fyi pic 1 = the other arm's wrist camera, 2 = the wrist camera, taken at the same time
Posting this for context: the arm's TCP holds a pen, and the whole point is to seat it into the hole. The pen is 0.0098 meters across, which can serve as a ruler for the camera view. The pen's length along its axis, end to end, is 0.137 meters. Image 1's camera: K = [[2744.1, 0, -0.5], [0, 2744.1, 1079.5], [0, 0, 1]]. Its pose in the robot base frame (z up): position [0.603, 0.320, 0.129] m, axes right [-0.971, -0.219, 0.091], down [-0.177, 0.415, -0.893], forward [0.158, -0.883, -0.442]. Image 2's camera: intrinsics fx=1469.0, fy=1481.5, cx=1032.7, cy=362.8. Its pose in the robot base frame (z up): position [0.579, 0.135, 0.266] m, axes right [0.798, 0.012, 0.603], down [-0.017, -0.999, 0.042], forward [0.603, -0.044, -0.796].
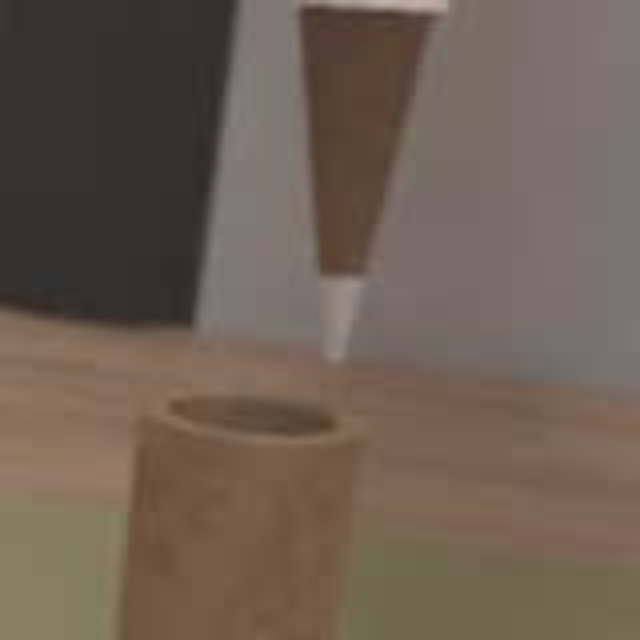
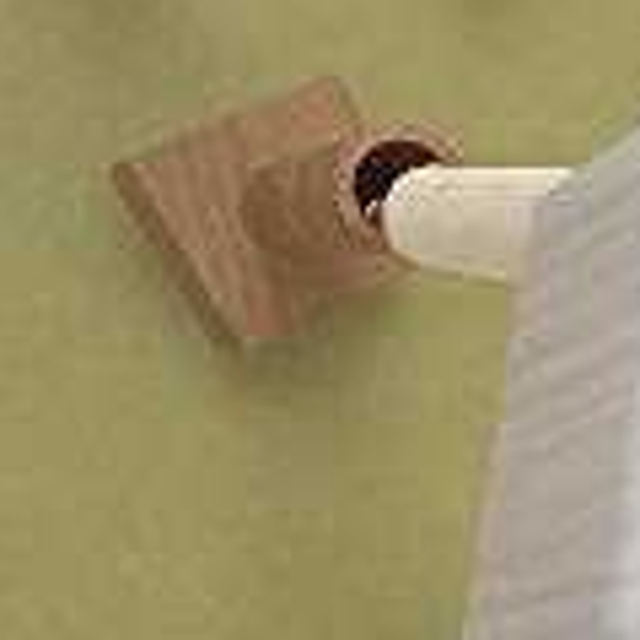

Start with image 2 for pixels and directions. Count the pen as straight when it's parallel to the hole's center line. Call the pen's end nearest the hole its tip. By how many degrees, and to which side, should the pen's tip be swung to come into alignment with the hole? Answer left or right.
3.2 degrees, right
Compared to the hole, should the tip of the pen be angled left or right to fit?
Right.
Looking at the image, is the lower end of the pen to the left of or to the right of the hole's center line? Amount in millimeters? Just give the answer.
4 mm left
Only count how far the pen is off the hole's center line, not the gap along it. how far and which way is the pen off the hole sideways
4 mm left
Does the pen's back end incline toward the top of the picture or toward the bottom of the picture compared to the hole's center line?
Down
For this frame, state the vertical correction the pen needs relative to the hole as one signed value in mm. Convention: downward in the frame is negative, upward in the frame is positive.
+3 mm
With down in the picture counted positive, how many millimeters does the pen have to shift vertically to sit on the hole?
-3 mm
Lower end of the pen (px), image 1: (333, 361)
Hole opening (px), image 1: (253, 416)
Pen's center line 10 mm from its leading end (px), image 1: (348, 196)
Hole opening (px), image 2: (403, 188)
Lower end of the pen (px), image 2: (370, 210)
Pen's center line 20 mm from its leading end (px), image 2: (432, 216)
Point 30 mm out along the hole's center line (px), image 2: (485, 171)
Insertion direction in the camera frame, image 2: [-0.60, -0.04, 0.80]
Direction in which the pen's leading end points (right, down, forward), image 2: [-0.65, -0.11, 0.76]
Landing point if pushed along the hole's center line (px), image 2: (363, 211)
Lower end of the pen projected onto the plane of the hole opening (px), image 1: (325, 416)
